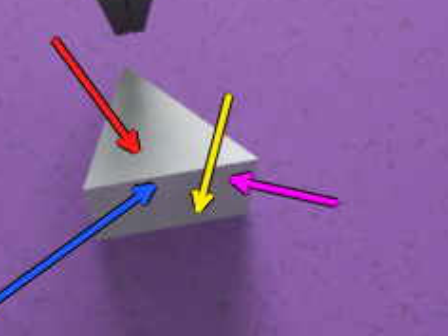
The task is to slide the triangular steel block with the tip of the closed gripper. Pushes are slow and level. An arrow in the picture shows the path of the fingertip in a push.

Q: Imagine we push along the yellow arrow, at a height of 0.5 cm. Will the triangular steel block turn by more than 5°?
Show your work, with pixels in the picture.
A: The push goes from (228, 96) to (198, 208).
In the picture, it goes mostly down.
The center of mass is at (157, 166). Projected to the push's height, it's at (158, 184).
The push's line passes right of the center of mass.
Pushing down, right of the center of mass, turns it clockwise.
Answer: Yes.
